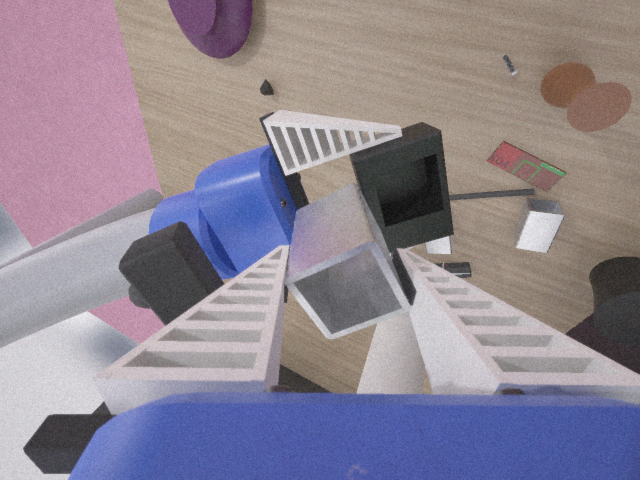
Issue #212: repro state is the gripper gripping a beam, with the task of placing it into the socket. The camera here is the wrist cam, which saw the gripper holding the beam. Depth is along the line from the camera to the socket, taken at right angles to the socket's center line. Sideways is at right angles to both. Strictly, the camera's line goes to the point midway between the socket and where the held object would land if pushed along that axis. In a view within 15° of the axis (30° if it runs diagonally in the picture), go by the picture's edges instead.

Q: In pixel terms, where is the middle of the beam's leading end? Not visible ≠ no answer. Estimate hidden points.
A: [339, 223]

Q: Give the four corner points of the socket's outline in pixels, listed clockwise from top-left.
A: [372, 174], [436, 153], [444, 209], [385, 227]

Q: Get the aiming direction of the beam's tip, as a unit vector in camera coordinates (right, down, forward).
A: [0.01, -0.48, 0.88]

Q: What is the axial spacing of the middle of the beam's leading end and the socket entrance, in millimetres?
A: 17.1

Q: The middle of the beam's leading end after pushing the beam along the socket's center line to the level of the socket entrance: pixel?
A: [336, 207]

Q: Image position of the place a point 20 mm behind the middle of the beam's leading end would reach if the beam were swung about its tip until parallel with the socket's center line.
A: [343, 247]

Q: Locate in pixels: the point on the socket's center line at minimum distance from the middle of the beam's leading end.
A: [420, 207]

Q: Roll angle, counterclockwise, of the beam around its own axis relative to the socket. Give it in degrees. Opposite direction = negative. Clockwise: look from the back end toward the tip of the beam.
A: 10

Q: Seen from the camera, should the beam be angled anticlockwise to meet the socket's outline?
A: No

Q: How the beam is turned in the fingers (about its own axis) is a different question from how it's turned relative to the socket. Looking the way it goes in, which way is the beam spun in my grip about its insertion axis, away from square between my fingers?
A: Counterclockwise

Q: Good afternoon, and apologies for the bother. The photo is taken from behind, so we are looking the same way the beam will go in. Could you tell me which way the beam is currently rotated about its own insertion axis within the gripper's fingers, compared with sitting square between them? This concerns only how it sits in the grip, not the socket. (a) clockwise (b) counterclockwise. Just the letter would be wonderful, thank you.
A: b

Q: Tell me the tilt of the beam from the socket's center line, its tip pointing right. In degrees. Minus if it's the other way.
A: 1

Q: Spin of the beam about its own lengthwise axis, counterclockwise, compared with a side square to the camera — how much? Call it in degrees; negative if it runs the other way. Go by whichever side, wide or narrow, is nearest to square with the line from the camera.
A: 20
